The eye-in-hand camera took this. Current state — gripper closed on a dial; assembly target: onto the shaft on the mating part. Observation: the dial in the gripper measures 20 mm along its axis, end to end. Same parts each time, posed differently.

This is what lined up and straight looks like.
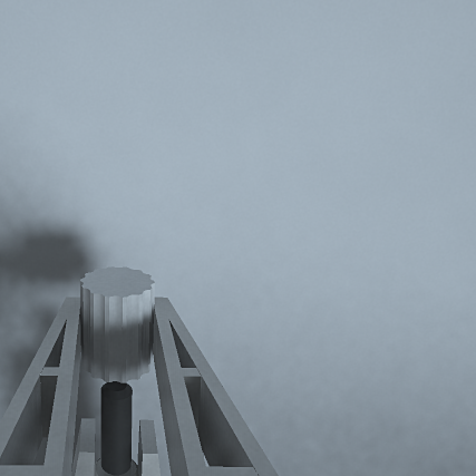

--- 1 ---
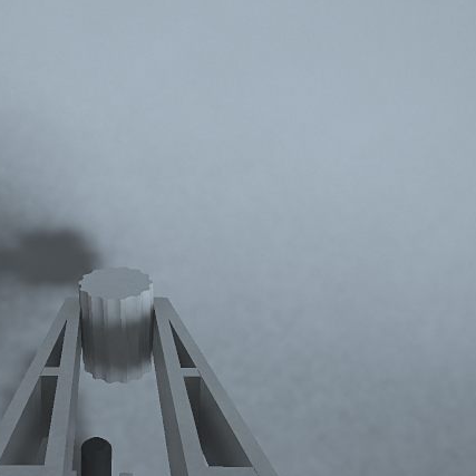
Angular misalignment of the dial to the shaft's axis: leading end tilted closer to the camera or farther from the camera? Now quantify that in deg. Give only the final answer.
0°
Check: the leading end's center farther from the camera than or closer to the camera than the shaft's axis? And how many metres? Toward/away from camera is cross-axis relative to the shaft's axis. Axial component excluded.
farther, 0.0026 m
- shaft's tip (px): (96, 444)
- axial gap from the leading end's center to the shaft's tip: 0.0205 m

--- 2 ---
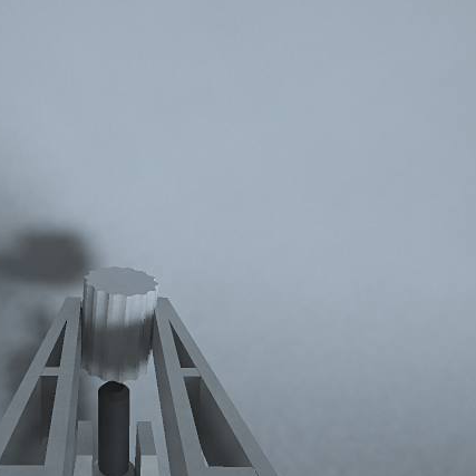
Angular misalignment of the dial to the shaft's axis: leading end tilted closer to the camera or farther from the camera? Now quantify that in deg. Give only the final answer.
closer, 1°
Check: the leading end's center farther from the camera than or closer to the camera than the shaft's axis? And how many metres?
farther, 0.0013 m
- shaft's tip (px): (114, 386)
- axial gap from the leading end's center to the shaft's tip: 0.0054 m

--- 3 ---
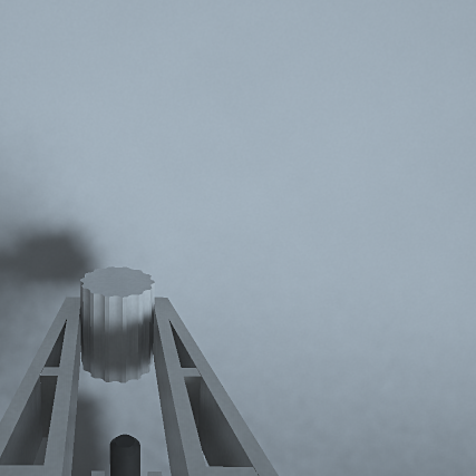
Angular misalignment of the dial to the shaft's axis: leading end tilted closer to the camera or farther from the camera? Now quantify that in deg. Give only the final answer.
farther, 1°
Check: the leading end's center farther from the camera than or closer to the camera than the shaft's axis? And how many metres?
0.0000 m
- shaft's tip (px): (125, 440)
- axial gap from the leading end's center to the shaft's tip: 0.0209 m

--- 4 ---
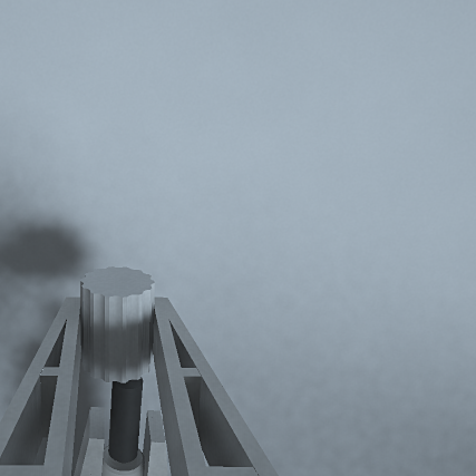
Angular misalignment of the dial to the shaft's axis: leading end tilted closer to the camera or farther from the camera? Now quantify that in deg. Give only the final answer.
0°
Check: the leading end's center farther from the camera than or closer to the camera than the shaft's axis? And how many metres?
closer, 0.0038 m
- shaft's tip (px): (128, 374)
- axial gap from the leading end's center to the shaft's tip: 0.0056 m
